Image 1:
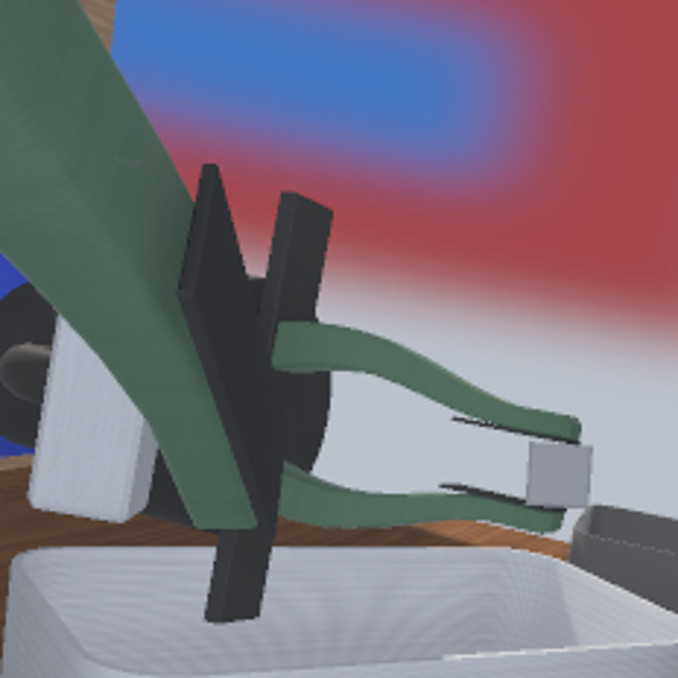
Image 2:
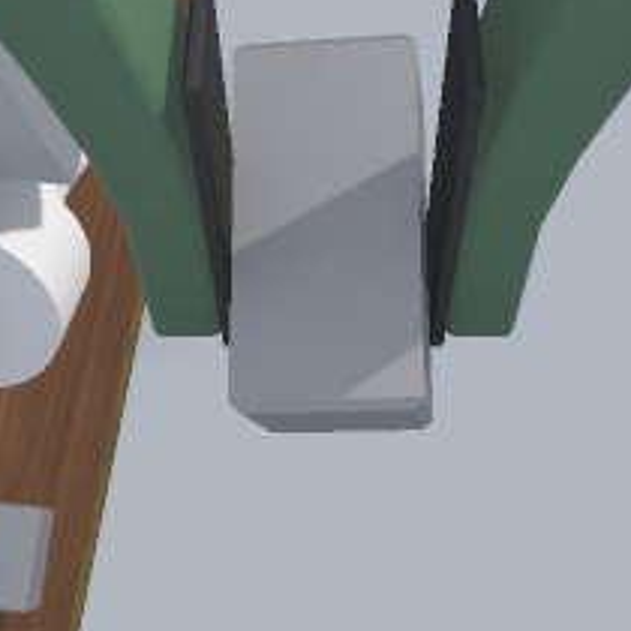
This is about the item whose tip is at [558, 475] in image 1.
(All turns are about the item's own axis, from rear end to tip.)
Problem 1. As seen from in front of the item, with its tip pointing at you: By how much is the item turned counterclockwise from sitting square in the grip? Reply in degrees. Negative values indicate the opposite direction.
7
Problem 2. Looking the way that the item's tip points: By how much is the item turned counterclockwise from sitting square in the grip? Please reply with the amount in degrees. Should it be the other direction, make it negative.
-7
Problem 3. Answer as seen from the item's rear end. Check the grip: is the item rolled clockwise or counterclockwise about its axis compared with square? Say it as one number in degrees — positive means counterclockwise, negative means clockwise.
-7
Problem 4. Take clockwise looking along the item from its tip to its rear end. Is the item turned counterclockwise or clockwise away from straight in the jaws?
Counterclockwise
